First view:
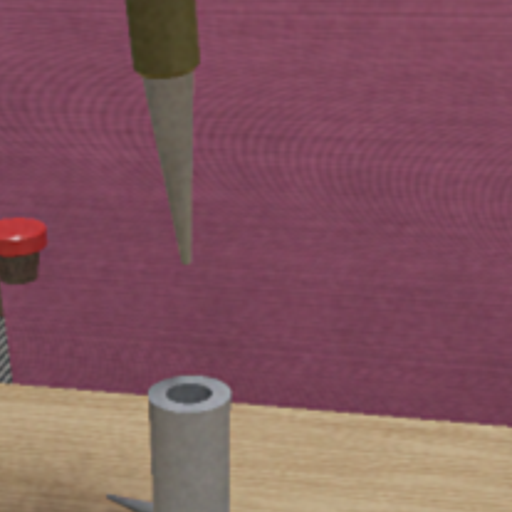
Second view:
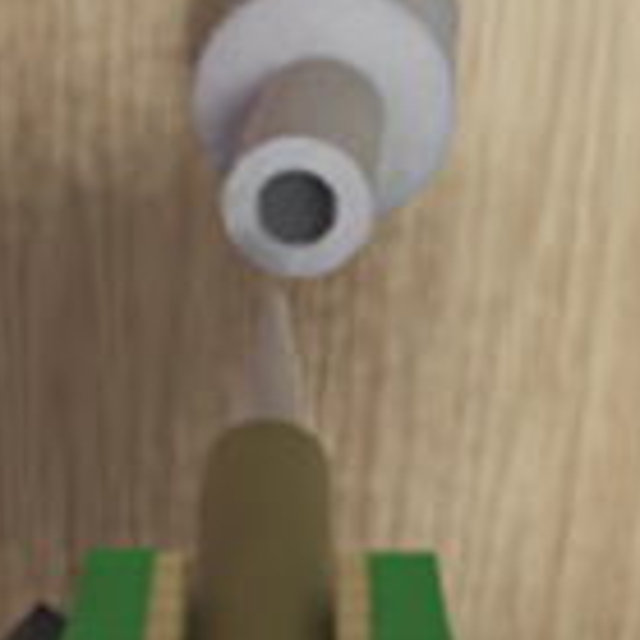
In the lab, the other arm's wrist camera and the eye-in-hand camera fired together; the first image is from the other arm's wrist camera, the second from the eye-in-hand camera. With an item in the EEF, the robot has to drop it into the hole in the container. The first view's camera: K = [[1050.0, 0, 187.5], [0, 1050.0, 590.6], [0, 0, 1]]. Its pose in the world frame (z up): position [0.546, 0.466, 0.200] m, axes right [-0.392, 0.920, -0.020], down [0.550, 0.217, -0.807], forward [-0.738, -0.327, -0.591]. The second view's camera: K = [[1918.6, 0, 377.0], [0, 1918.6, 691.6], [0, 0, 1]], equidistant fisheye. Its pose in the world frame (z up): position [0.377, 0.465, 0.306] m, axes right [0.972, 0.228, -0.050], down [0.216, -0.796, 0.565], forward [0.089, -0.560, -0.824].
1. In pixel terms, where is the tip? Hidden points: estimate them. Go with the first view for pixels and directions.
[186, 262]

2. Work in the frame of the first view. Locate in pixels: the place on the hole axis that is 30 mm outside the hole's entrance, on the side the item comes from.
[185, 237]

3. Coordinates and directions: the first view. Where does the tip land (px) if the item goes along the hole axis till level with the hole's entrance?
[189, 393]

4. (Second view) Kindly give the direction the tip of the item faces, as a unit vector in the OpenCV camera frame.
[-0.03, -0.62, 0.79]

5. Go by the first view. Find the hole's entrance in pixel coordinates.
[189, 393]

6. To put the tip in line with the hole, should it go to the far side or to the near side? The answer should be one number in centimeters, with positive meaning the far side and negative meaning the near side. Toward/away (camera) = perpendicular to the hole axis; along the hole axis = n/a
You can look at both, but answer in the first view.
+0.01

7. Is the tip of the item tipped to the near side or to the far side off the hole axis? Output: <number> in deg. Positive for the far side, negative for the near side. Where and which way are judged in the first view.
+4

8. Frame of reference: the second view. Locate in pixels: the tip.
[275, 298]

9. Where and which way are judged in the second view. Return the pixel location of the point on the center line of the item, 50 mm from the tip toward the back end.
[262, 598]

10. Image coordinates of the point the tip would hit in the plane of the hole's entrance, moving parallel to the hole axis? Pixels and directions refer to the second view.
[298, 208]

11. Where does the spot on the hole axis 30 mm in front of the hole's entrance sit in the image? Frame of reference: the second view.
[269, 316]

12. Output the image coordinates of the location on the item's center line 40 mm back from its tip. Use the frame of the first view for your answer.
[161, 13]

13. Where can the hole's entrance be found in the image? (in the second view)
[297, 208]

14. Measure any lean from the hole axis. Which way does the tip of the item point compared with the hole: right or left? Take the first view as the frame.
Right

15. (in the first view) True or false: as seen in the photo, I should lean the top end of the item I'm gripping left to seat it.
False

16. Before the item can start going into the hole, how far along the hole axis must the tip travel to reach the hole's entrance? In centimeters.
2.56 cm
